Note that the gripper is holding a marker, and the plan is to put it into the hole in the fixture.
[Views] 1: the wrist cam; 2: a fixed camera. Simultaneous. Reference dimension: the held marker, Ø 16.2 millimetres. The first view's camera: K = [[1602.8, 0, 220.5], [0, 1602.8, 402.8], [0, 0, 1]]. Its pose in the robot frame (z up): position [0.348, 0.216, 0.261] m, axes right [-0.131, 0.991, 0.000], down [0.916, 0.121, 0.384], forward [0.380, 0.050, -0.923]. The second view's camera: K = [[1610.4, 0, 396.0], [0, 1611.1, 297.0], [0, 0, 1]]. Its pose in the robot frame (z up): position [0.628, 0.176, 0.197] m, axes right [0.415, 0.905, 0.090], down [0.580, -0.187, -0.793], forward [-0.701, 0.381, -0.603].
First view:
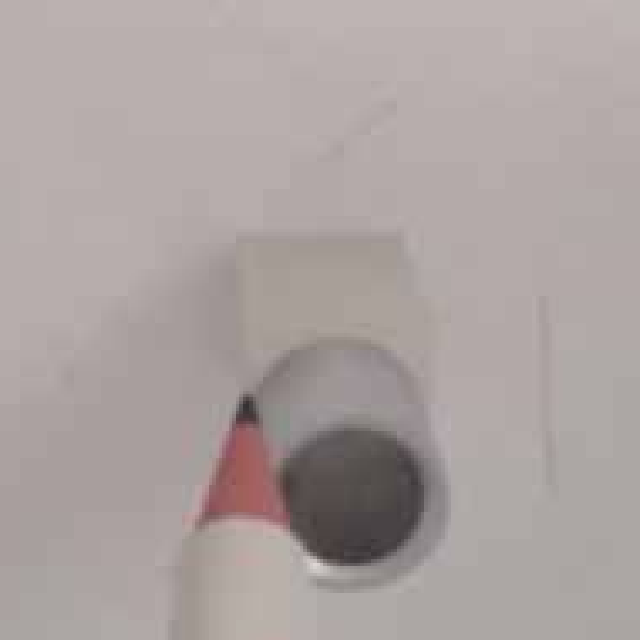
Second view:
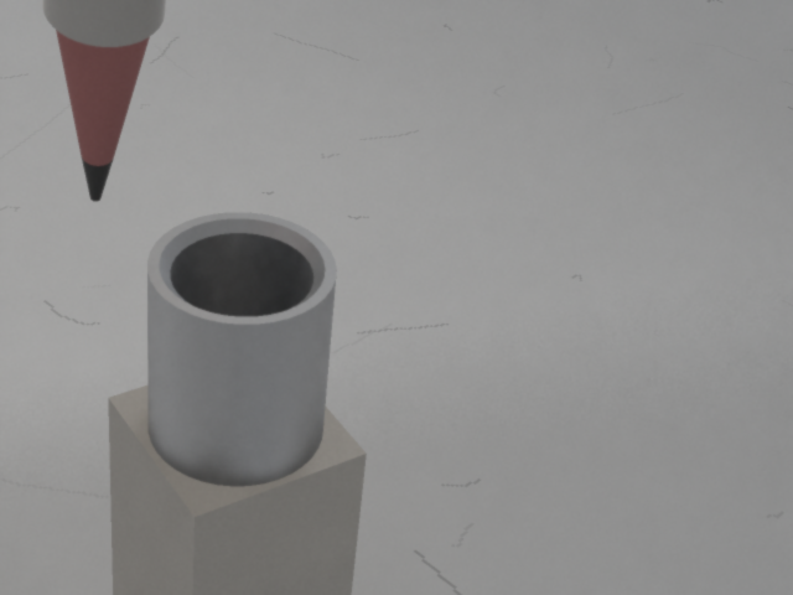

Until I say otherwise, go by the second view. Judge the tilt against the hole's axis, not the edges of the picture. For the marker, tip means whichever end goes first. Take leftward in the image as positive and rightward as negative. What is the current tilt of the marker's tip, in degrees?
3°
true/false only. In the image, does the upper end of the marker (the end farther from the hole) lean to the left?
false
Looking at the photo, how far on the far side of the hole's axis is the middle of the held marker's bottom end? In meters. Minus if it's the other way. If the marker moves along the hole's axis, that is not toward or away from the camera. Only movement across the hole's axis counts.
0.010
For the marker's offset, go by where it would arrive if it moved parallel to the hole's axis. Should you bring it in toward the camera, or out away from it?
In toward the camera
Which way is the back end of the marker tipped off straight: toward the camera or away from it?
The back end is tipped toward the camera.
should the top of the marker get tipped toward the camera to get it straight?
no
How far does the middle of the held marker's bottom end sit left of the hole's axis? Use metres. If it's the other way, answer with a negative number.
0.022
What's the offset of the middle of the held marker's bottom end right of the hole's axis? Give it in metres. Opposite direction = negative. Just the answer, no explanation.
-0.022
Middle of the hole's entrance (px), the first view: [352, 505]
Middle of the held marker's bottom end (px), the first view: [247, 398]
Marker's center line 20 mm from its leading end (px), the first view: [244, 487]
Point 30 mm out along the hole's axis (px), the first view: [370, 610]
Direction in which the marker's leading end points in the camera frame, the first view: [0.03, -0.56, 0.83]
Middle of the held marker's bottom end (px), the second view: [95, 197]
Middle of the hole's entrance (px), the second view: [242, 265]
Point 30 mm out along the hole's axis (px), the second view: [249, 91]
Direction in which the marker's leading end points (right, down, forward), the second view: [-0.17, 0.66, 0.73]
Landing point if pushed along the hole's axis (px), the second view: [96, 225]
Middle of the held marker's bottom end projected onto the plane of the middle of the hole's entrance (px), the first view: [246, 385]
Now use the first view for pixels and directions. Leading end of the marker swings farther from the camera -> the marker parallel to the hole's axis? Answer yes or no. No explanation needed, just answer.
Yes
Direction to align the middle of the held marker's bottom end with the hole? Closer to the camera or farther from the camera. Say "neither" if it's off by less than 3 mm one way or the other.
Farther
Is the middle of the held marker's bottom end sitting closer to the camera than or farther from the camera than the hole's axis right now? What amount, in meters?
0.020 m closer
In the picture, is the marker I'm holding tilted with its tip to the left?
No
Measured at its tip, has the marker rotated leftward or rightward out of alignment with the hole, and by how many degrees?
Rightward, 3°
